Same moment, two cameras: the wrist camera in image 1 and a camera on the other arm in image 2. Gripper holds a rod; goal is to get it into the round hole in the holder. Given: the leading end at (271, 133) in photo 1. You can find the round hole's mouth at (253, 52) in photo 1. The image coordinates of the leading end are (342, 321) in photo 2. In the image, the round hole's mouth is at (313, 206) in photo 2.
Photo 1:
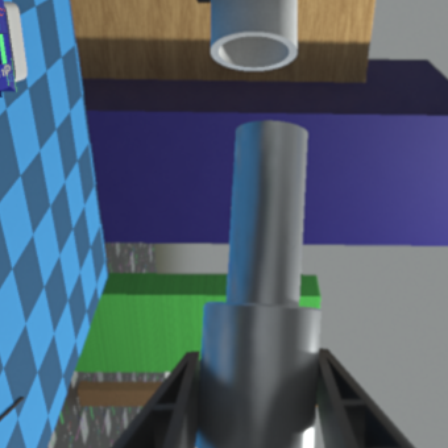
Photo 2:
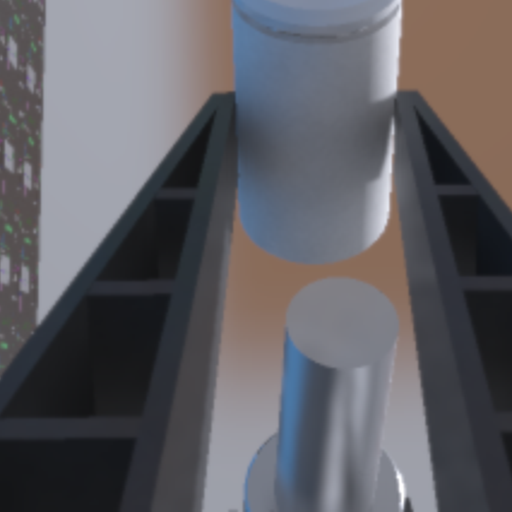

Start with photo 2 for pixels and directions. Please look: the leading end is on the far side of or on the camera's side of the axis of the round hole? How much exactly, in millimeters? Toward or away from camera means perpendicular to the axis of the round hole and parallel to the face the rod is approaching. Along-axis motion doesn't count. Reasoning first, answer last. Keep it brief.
Photo 2: leading end at (342, 321), round hole at (313, 206)
Photo 1: leading end at (271, 133), round hole at (253, 52)
Let g be the gap along the axis, d the offset away from photo 2's camera, and s the offset to the right in photo 2
s ≈ 4.0 mm
In photo 2 it looks 14.6 mm out along the axis: 0.71 g - 0.7 d + 0.01 s = 14.6
In photo 1 it looks 15.8 mm out along the axis: 0.91 g + 0.41 d - 0.04 s = 15.8
Solving: g = 18.5 mm, d = -2.1 mm
So: Camera's side, 2.1 mm
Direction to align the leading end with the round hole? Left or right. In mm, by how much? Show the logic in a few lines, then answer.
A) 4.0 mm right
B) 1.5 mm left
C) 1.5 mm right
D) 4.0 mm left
Leading end at (342, 321), round hole at (313, 206)
Gap along the axis ≈ 18.5 mm
Pushed straight in, it lands at (345, 219)
Its miss has a component of 32.4 px right
Scale that way ≈ 8.04 px/mm
Offset = 32.4 / 8.04 = 4.0 mm
So: D
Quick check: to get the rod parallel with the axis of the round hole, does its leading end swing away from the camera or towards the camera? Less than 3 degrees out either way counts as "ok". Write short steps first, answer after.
Leading end at (342, 321)
30 mm back along its center line: (327, 462)
If it were straight, that would be at (337, 460)
The difference has a component of 3.3 px towards the camera
At about 6.35 px/mm, that's 3.3 / 6.35 = 0.5 mm
Its tail end leans asin(0.5 / 30) = 1° that way, so its leading end points away from the camera
So: ok
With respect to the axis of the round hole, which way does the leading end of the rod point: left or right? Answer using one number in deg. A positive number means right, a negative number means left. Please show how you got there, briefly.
Leading end at (342, 321)
30 mm back along its center line: (327, 462)
If it were straight, that would be at (337, 460)
The difference has a component of 10.3 px left
At about 6.84 px/mm, that's 10.3 / 6.84 = 1.5 mm
Its tail end leans asin(1.5 / 30) = 3° that way, so its leading end points right
So: 3
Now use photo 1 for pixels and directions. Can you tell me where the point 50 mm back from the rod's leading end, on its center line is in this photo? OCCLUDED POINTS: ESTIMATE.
(258, 373)
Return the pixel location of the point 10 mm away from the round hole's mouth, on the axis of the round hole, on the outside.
(253, 98)
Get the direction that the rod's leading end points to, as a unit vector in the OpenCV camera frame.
[0.06, -1.00, 0.08]
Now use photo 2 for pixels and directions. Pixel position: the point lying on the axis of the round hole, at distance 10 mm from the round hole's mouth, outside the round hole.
(313, 263)
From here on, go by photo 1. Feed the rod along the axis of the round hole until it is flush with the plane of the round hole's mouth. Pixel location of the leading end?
(271, 47)
